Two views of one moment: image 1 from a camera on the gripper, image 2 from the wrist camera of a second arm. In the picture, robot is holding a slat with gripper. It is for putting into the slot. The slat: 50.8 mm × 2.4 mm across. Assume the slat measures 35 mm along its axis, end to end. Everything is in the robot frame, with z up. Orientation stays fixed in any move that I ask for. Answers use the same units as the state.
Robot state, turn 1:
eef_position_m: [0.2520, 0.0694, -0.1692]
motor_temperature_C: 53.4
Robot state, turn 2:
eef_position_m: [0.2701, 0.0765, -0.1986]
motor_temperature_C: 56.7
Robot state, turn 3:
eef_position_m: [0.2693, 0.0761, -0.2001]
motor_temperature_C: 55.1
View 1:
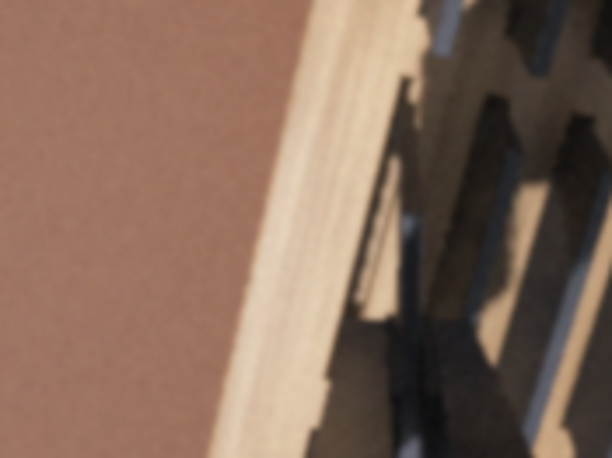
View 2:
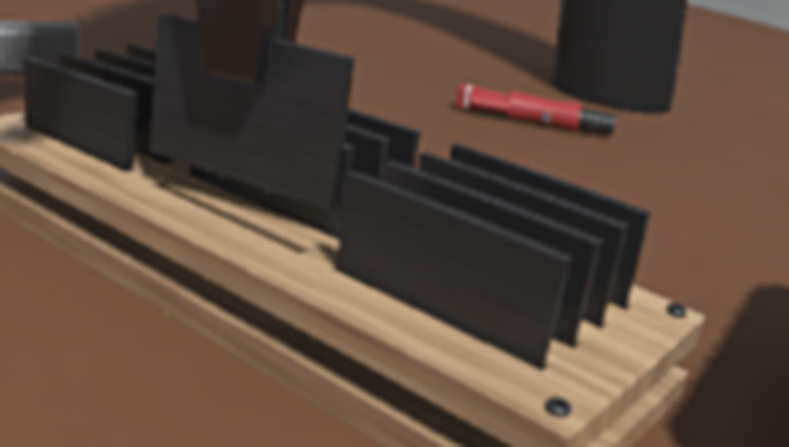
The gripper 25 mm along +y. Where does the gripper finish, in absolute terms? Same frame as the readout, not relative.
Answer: [0.2693, 0.1011, -0.2001]

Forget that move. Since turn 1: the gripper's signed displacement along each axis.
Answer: [0.0173, 0.0067, -0.0309]
